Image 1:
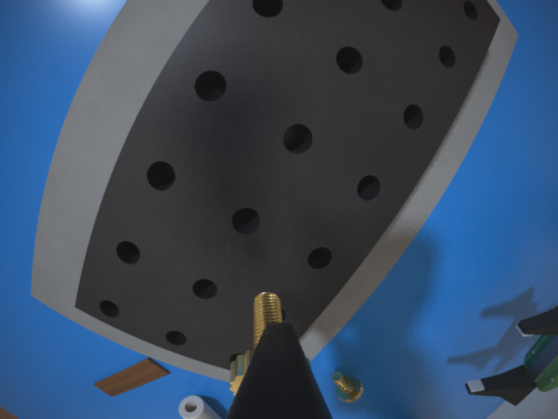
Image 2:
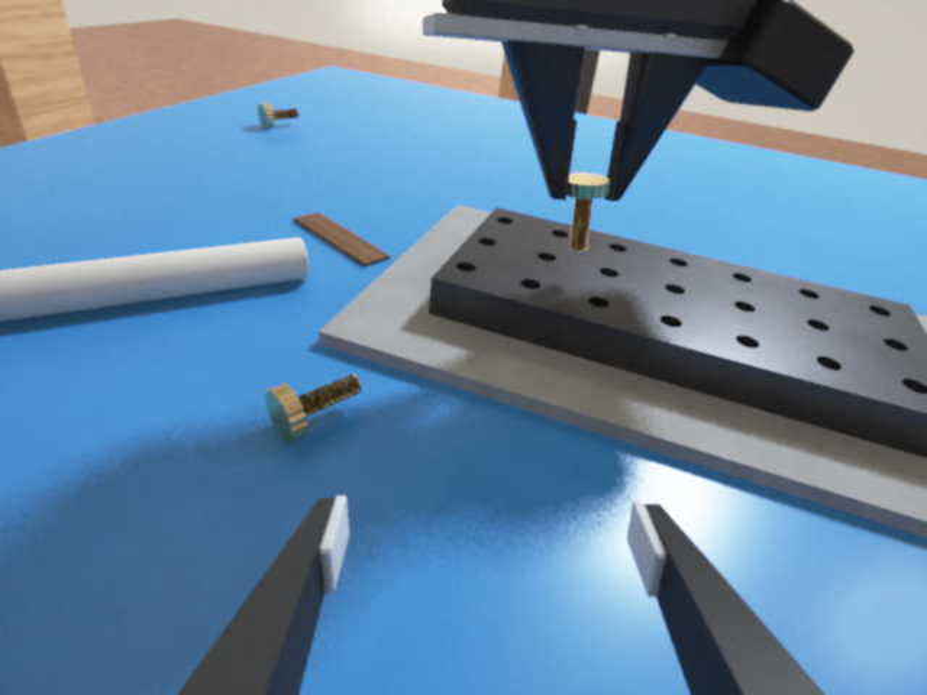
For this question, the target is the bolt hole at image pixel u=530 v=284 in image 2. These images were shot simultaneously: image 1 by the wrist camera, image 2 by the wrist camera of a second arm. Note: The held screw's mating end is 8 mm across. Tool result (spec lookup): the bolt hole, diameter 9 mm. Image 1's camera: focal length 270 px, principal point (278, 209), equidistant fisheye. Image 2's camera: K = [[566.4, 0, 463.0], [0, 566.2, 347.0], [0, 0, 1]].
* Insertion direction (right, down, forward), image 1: [-0.17, -0.34, 0.92]
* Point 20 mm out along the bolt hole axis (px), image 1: (284, 355)
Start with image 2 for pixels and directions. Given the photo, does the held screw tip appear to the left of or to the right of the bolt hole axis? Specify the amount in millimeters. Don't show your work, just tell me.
16.8 mm right
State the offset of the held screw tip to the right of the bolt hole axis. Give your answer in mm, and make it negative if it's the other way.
16.8
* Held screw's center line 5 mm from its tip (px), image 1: (267, 312)
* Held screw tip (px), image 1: (267, 300)
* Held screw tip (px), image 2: (578, 248)
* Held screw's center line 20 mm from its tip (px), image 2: (583, 203)
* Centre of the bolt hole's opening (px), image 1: (275, 316)
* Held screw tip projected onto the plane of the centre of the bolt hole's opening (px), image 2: (571, 277)
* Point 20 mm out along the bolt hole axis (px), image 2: (538, 241)
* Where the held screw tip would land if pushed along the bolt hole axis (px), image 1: (261, 274)
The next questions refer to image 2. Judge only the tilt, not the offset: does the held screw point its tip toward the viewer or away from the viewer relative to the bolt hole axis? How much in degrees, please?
3° toward
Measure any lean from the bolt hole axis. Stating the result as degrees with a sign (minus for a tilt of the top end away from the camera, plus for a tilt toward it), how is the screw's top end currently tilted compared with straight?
-3°
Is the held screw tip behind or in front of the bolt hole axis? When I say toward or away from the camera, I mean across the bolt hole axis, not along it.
Behind
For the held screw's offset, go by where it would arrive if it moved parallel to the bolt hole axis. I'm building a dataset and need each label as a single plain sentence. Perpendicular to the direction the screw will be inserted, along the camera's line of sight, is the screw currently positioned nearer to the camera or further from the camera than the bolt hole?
It is positioned further from the camera.
